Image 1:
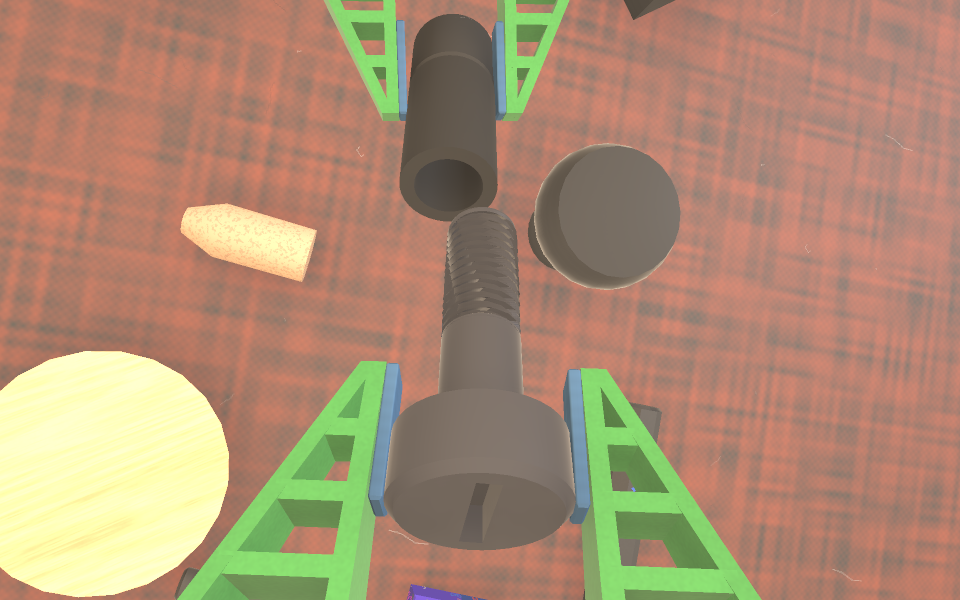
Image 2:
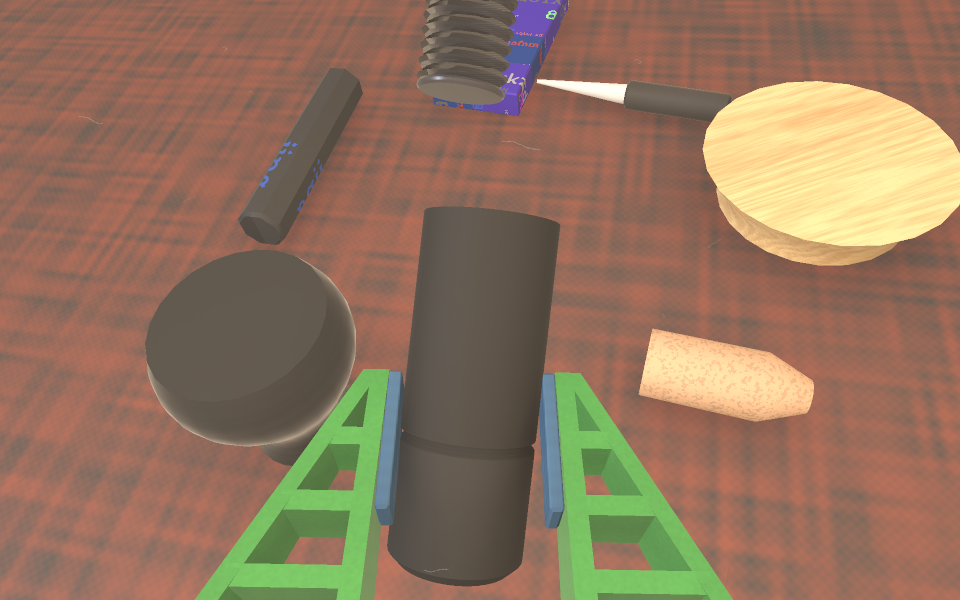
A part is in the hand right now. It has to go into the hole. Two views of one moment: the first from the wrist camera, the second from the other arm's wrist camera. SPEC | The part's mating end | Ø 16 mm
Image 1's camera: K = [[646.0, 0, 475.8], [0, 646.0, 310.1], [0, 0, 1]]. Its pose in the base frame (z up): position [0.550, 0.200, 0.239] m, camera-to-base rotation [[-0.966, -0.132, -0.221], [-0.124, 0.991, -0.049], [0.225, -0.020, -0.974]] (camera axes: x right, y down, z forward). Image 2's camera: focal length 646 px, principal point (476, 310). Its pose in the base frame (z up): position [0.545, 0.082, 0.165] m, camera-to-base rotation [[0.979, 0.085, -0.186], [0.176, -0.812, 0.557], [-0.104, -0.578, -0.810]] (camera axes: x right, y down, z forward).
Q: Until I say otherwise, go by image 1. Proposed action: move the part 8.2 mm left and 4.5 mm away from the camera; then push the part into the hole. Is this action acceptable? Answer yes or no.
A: No. Tilt the part's tail end 5 degrees away from the camera, pivoting on its tip. Then make that move, and push it straight in.
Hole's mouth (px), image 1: (448, 186)
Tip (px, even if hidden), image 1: (482, 232)
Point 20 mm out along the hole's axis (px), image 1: (446, 244)
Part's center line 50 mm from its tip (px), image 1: (480, 418)
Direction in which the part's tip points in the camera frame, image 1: [0.01, -0.74, 0.68]
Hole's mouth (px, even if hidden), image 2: (492, 218)
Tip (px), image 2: (460, 94)
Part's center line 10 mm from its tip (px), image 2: (467, 35)
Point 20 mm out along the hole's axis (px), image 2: (504, 109)
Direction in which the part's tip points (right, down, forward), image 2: [-0.13, 0.99, 0.10]
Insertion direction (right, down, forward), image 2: [-0.11, 0.99, 0.01]
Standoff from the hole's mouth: 20.2 mm
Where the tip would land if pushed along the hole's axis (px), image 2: (447, 210)
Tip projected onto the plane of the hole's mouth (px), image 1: (481, 173)
